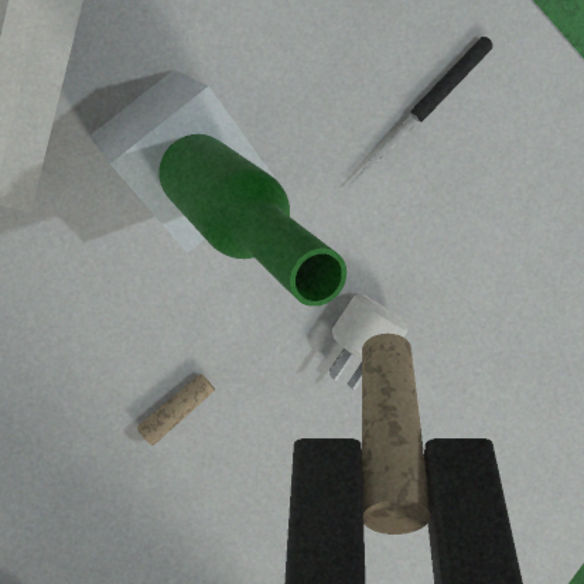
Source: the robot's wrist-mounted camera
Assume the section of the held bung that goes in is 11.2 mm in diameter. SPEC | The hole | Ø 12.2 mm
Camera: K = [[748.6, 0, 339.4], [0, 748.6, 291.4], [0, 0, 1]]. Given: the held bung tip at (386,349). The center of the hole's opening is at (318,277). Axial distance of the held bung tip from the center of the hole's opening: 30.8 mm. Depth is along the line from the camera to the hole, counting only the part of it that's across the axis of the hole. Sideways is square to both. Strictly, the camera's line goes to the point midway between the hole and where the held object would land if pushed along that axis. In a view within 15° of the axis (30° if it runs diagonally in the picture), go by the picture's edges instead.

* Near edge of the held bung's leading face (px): (371,336)
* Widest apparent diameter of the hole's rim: 51 px
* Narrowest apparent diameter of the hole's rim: 43 px
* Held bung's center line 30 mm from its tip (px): (393,475)
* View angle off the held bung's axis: 49 deg
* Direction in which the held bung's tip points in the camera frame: [0.00, -0.70, 0.71]
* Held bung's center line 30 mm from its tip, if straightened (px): (467,422)
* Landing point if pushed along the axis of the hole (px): (326,296)
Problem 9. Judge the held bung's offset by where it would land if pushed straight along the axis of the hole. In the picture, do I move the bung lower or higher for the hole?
Move it higher in the picture.
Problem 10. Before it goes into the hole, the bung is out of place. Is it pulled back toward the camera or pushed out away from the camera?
Pushed out
